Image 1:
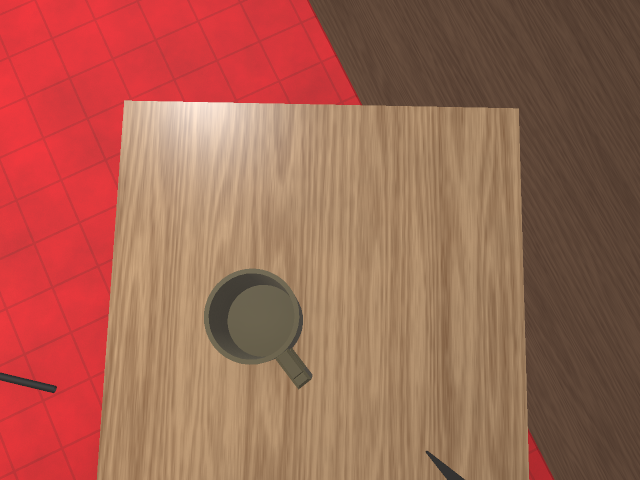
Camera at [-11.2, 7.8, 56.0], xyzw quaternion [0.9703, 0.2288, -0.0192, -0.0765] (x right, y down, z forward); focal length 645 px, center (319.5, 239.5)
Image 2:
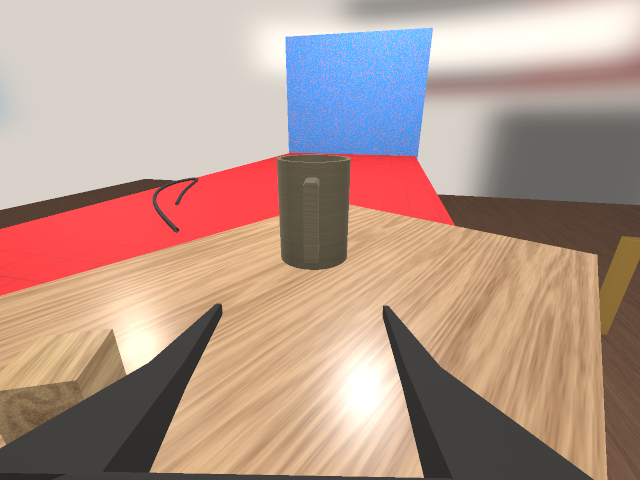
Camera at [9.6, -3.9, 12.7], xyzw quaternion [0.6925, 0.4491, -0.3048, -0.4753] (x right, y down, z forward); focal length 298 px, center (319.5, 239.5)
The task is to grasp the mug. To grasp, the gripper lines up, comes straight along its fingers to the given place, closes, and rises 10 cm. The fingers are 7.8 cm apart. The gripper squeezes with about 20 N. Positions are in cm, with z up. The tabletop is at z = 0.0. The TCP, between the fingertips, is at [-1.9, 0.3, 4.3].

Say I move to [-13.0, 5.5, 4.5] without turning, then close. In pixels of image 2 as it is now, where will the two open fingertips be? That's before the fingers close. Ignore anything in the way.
[267, 225] and [357, 226]

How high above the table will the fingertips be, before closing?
4.5 cm

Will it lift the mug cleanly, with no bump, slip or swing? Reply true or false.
true
